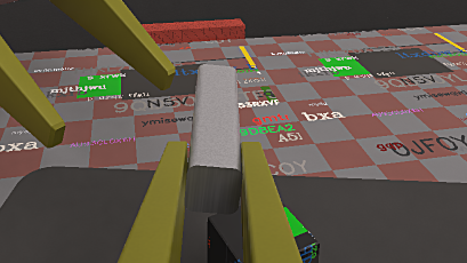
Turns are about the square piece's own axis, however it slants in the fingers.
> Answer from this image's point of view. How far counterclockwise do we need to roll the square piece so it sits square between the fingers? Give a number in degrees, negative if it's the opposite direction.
5

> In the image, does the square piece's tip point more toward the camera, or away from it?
away
